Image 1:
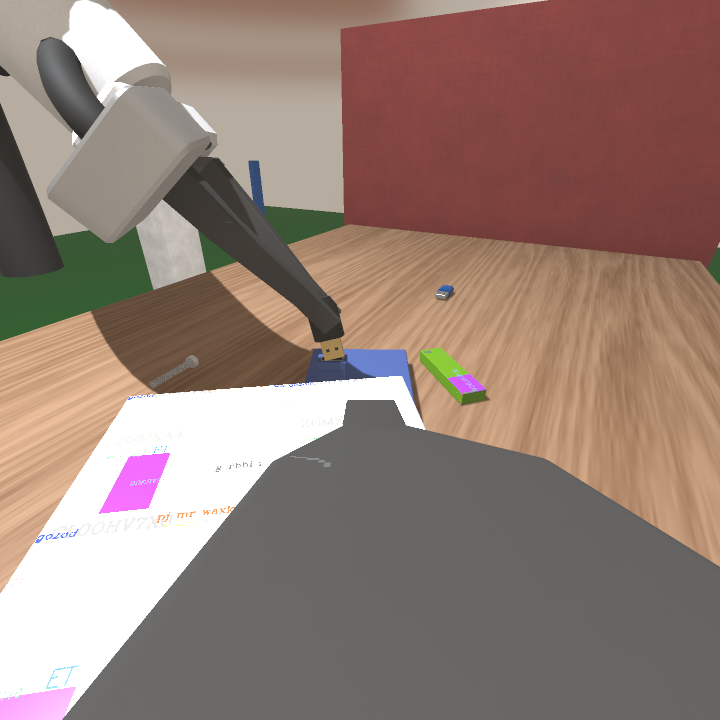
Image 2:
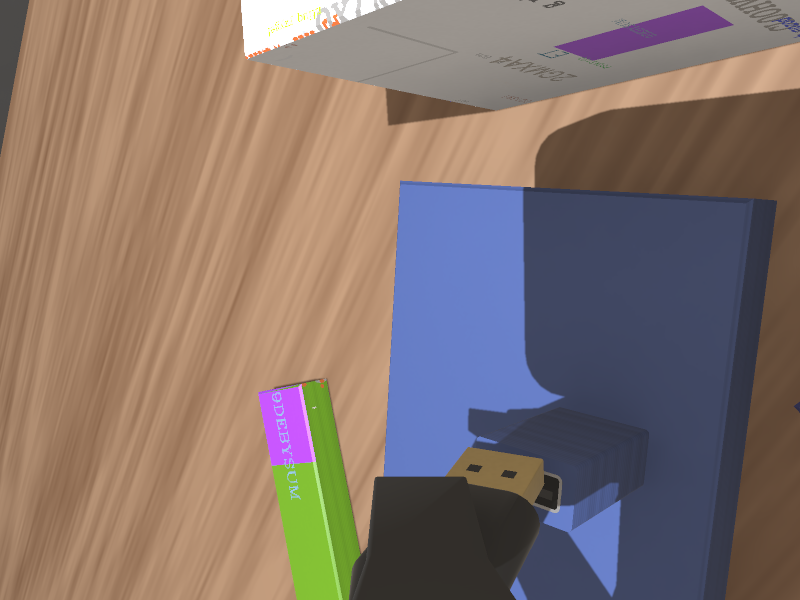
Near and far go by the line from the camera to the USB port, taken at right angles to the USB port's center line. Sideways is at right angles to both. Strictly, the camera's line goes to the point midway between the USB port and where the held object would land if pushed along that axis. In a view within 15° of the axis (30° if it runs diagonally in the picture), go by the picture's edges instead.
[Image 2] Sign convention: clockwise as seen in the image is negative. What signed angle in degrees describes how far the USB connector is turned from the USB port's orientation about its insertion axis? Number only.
2

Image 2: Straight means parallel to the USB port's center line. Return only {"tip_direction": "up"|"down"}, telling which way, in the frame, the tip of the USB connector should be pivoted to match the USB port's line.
{"tip_direction": "down"}

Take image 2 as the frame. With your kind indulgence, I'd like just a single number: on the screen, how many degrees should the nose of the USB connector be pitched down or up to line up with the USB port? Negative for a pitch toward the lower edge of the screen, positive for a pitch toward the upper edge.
-18°

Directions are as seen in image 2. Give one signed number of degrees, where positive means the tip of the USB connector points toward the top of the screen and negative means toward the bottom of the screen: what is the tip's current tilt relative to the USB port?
18

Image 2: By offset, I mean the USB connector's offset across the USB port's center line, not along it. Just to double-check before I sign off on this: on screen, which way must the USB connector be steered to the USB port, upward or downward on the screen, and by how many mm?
Downward, 3.3 mm

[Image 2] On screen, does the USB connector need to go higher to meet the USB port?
No

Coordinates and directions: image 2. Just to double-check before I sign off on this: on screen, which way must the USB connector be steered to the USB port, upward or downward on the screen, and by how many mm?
Downward, 3.3 mm

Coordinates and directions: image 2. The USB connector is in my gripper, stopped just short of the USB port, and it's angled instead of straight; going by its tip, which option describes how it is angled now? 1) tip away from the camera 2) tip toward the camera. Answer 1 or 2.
1
